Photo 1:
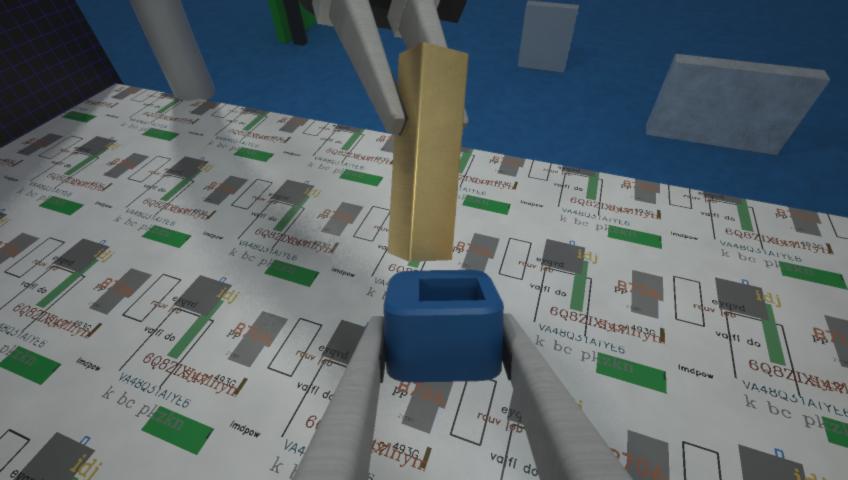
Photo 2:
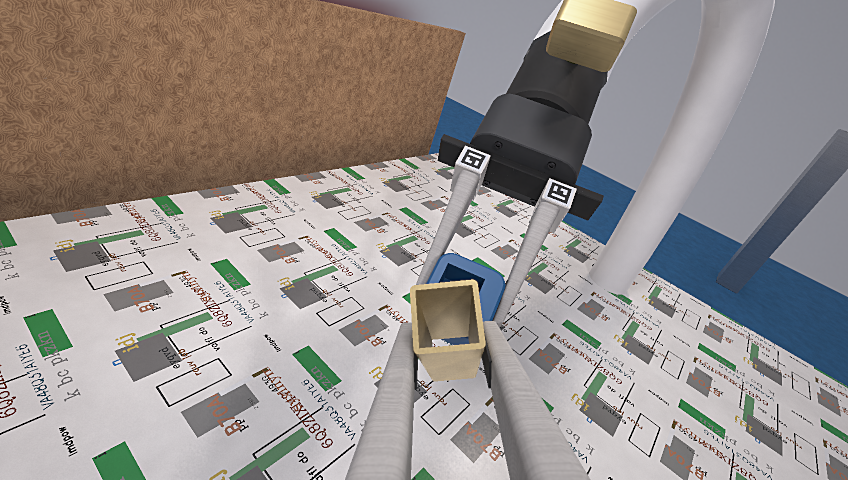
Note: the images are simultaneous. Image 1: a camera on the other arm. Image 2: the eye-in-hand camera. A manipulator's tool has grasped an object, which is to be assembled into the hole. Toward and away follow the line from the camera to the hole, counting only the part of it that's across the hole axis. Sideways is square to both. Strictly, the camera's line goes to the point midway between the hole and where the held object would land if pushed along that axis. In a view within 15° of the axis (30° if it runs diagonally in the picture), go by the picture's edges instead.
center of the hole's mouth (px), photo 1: (450, 288)
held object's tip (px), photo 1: (419, 255)
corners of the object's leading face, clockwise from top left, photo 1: (386, 252), (428, 250), (453, 260), (408, 261)
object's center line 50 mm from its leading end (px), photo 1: (428, 128)
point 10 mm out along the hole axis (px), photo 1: (450, 259)
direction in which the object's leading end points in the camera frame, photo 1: [-0.07, 0.99, 0.14]
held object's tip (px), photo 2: (451, 356)
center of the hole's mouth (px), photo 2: (458, 288)
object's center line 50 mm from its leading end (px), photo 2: (448, 334)
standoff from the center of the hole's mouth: 1.8 mm
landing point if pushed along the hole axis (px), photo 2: (451, 357)
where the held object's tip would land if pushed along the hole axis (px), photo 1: (419, 260)
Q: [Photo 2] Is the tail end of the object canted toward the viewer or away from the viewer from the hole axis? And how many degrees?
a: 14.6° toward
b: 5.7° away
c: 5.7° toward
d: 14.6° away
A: c
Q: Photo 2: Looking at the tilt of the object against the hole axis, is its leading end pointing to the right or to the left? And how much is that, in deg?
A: right, 5.3°
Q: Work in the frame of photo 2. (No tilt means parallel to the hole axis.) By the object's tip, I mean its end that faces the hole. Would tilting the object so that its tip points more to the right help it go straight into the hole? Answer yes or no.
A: no
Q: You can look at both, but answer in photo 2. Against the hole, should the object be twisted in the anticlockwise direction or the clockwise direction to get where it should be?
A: clockwise
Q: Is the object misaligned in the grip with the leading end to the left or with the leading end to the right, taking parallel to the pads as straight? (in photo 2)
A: right
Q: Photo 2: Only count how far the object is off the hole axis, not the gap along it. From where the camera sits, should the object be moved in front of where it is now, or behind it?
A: behind
